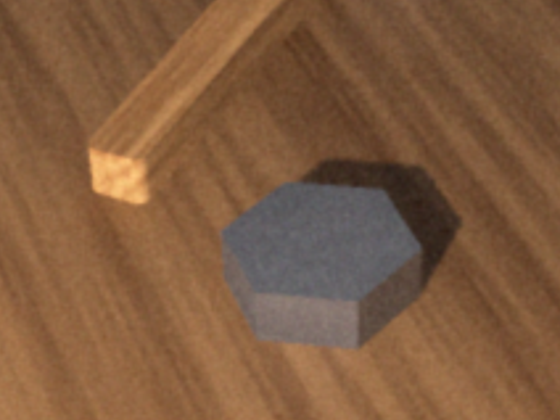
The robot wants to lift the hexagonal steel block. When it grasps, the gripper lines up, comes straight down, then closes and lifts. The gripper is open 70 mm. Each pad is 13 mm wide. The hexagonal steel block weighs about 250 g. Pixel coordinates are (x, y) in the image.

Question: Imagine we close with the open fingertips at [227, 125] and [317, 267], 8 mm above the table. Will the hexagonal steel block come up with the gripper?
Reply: No
